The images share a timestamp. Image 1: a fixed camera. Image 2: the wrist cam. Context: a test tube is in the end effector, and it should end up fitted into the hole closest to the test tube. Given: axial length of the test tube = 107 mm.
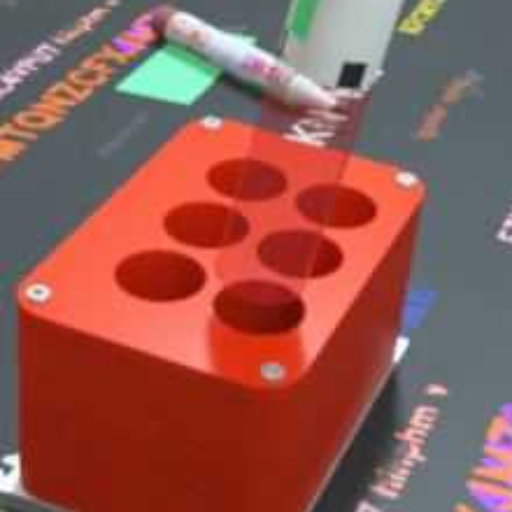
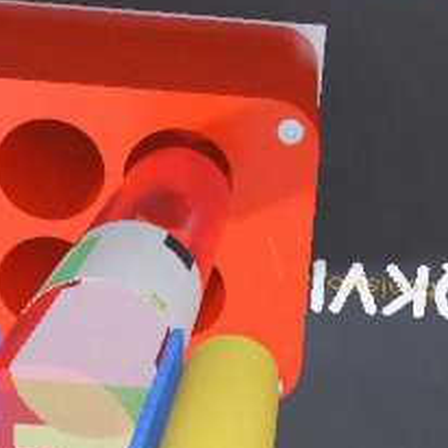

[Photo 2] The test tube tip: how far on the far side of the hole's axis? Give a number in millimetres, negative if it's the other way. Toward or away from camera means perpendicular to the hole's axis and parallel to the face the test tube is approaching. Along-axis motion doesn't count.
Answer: 0.4
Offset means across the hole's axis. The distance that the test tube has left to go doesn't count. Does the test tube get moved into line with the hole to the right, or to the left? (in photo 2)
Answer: left
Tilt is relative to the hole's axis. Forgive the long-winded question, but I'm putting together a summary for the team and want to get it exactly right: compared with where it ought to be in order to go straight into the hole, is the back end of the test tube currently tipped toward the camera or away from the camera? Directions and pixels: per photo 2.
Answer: Toward
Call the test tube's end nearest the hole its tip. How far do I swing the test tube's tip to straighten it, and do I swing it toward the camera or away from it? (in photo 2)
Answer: 9°, toward the camera
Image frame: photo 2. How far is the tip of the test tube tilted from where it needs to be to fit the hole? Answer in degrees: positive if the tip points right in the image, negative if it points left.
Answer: +3°
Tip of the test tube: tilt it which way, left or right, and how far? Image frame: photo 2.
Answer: 3° to the left
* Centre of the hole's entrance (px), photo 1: (259, 306)
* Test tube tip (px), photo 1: (258, 277)
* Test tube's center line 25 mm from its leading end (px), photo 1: (289, 181)
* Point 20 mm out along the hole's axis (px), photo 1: (267, 228)
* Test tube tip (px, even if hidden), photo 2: (177, 199)
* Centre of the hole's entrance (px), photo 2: (178, 179)
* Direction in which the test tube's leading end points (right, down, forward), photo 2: [0.00, -0.22, 0.98]
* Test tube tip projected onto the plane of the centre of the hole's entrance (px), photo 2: (181, 182)
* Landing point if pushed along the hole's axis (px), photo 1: (255, 307)
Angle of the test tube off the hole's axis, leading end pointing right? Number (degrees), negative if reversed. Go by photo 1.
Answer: -9
